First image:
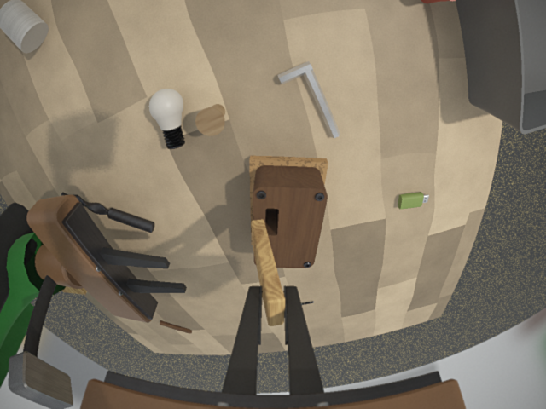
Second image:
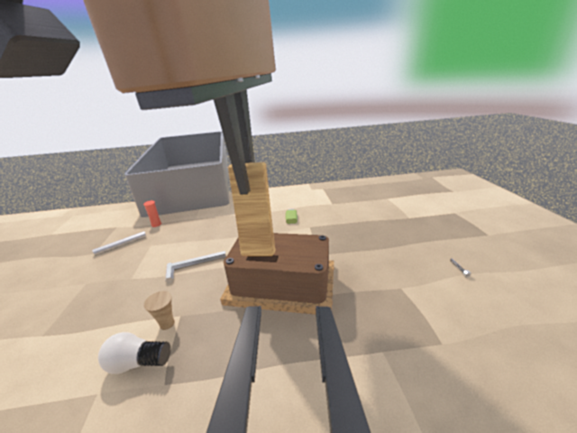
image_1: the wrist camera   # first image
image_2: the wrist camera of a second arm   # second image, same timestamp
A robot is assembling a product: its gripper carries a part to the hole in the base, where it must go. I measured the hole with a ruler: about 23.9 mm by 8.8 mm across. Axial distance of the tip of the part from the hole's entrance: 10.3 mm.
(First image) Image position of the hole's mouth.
(271, 222)
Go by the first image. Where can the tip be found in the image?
(258, 233)
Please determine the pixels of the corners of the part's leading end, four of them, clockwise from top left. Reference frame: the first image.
(252, 220), (262, 219), (263, 244), (254, 245)
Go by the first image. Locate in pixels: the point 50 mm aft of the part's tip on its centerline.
(271, 295)
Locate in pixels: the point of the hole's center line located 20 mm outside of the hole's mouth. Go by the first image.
(271, 243)
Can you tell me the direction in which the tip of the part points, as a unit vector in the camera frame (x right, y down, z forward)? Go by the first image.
[-0.18, -0.54, 0.82]
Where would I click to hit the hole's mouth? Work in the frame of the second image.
(262, 257)
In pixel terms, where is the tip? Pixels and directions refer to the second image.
(258, 253)
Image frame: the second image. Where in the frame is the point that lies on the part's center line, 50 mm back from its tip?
(249, 183)
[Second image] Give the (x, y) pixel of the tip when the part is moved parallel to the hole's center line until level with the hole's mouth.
(260, 265)
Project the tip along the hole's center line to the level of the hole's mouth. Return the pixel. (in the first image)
(258, 222)
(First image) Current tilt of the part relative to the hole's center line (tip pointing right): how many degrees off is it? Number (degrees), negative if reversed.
-10
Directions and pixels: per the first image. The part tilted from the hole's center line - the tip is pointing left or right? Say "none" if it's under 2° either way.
Left
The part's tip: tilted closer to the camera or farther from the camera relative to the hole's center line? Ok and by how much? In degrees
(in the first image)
Farther, 3°
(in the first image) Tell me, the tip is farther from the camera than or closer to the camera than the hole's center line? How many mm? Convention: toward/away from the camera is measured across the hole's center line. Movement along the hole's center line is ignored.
Farther, 1 mm
